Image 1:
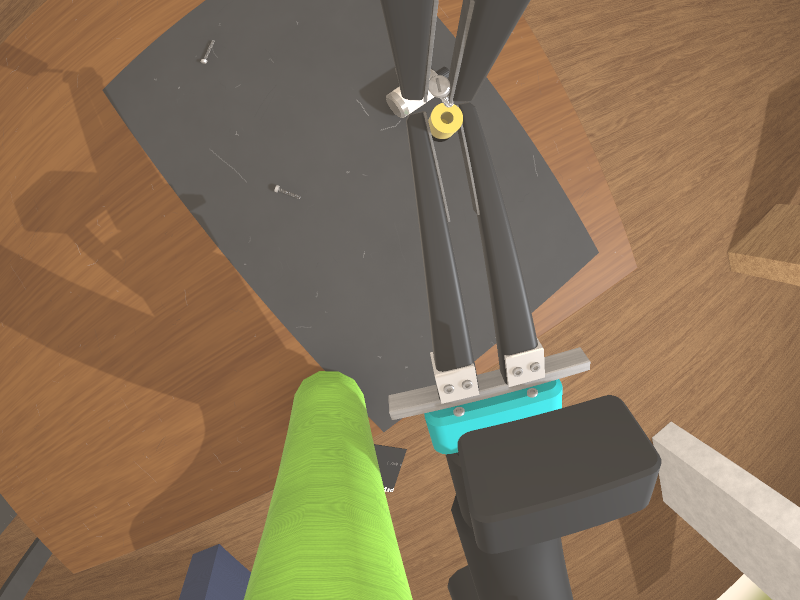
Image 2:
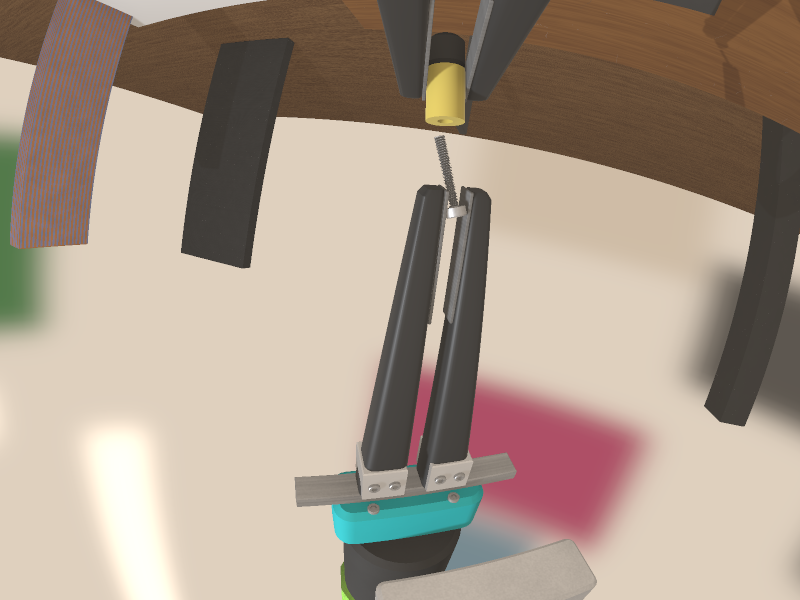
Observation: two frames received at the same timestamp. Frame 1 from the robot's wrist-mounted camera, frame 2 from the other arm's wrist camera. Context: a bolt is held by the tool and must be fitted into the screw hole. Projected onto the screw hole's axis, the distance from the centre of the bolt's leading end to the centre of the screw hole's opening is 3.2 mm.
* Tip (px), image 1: x=448, y=103
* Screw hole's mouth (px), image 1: x=447, y=117
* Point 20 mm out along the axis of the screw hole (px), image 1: x=456, y=104
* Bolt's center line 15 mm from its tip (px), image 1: x=442, y=91
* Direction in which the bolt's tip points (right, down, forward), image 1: [0.23, -0.25, 0.94]
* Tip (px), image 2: x=439, y=136
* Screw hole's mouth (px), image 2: x=445, y=121
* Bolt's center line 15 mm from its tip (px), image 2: x=451, y=191
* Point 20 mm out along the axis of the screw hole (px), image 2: x=443, y=198
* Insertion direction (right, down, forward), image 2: [0.03, -0.98, -0.18]
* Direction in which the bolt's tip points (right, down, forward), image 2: [-0.21, -0.95, -0.23]
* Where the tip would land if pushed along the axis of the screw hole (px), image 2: x=439, y=124
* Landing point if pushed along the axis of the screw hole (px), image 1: x=447, y=105
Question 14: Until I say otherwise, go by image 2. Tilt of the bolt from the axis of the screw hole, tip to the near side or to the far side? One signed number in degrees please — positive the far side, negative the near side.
-5
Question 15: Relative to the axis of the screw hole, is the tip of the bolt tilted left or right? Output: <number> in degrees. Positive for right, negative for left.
-13
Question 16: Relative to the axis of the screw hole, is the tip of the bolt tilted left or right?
Left
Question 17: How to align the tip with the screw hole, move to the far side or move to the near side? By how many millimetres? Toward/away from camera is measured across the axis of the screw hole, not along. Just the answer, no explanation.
3.8 mm to the near side
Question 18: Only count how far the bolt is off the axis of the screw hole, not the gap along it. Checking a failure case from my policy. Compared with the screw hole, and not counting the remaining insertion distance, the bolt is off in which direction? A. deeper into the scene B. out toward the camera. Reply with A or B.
A
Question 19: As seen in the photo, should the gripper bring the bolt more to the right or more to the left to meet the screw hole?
It should bring it more to the right.
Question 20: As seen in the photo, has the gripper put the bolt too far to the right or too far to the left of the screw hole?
It has put it too far to the left.
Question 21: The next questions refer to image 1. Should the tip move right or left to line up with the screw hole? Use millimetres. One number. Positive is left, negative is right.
0.2
